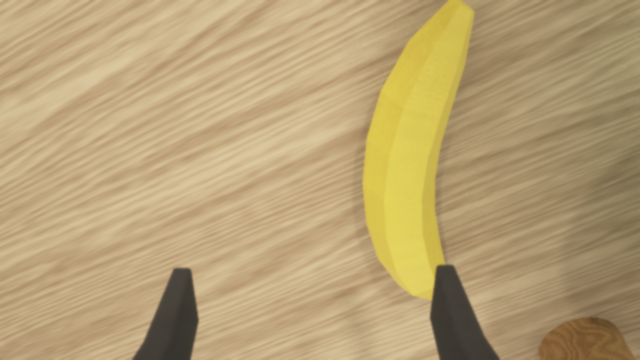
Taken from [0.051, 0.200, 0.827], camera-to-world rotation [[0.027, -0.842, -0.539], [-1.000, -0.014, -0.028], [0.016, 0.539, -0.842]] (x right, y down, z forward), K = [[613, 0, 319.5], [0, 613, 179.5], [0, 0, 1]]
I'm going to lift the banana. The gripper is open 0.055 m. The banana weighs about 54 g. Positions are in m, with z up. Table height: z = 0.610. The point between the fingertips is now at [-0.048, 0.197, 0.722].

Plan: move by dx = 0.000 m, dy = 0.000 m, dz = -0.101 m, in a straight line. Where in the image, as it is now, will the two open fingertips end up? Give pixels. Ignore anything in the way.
[237, 105] and [386, 104]

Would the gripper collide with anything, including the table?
Yes
